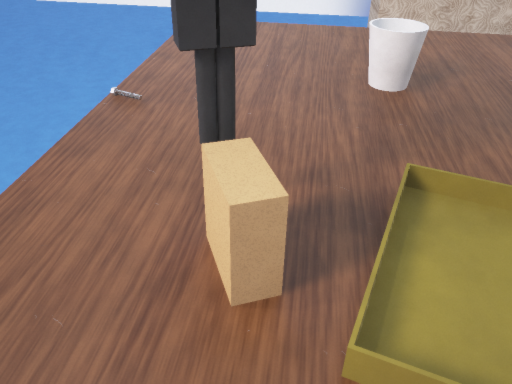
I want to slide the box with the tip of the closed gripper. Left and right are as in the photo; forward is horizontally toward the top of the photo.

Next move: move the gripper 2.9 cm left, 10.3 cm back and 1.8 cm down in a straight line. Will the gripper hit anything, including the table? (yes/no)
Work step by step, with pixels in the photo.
Path of the gripper's tip: [217, 140] to [153, 255]
Height above the table: 6.3 cm to 4.5 cm
After 2.8 cm, a finger hits the box at [212, 167].
Answer: yes
